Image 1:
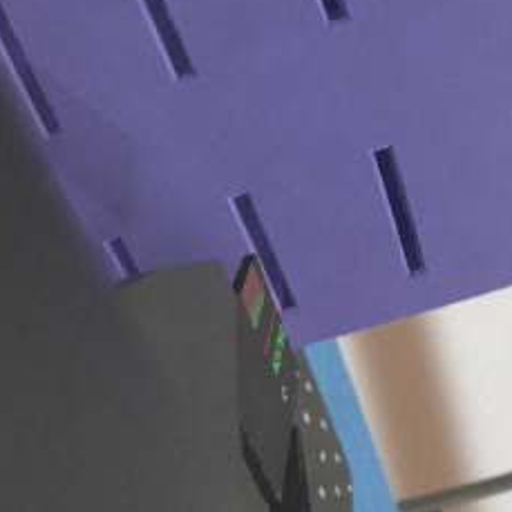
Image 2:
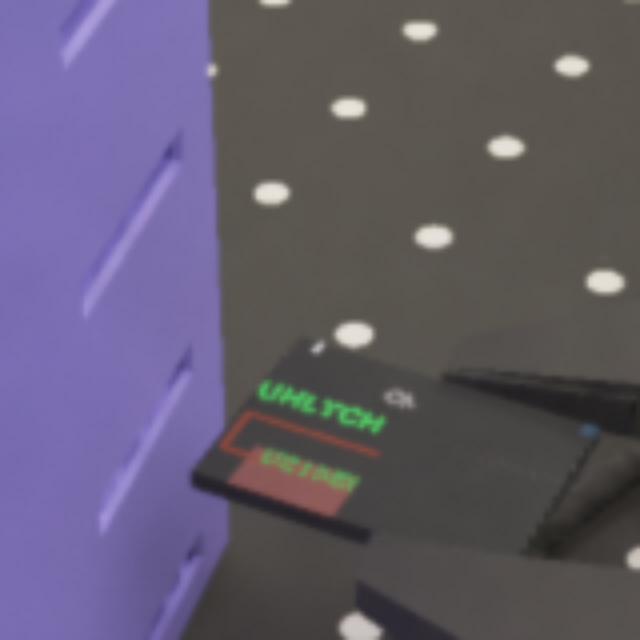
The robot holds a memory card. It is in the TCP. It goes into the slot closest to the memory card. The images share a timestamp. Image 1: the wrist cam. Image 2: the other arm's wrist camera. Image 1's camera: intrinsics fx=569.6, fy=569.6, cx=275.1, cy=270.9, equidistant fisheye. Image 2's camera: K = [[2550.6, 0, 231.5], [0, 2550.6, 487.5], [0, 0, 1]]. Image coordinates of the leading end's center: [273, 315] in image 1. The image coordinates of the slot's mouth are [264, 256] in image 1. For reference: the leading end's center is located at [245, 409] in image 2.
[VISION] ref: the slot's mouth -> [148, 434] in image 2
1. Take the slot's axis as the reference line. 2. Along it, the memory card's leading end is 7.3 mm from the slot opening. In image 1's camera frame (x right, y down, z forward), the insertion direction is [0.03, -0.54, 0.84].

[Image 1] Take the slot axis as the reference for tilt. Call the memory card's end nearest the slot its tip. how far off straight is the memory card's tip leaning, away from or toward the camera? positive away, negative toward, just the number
+6°
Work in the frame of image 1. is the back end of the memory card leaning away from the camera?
no
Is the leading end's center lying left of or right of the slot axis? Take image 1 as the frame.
Right
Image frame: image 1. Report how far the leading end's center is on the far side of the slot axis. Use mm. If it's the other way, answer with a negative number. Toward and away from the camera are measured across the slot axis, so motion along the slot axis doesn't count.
7.1
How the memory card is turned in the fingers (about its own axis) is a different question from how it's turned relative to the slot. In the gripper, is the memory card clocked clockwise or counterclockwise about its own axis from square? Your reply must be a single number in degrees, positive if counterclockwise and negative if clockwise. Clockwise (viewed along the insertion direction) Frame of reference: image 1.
0
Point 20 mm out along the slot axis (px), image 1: [258, 327]
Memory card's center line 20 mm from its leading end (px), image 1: [256, 385]
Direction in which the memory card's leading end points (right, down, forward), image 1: [0.12, -0.43, 0.89]
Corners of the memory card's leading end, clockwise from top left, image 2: [298, 336], [297, 352], [189, 487], [189, 470]
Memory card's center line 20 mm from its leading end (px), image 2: [435, 469]
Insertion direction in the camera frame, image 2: [-0.95, -0.18, 0.26]
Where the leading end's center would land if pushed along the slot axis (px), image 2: [174, 396]
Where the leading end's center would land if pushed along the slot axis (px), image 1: [274, 291]
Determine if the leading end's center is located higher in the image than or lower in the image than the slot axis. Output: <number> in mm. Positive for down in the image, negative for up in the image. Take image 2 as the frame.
-4.1
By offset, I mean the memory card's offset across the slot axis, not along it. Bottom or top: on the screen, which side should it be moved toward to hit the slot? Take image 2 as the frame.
bottom
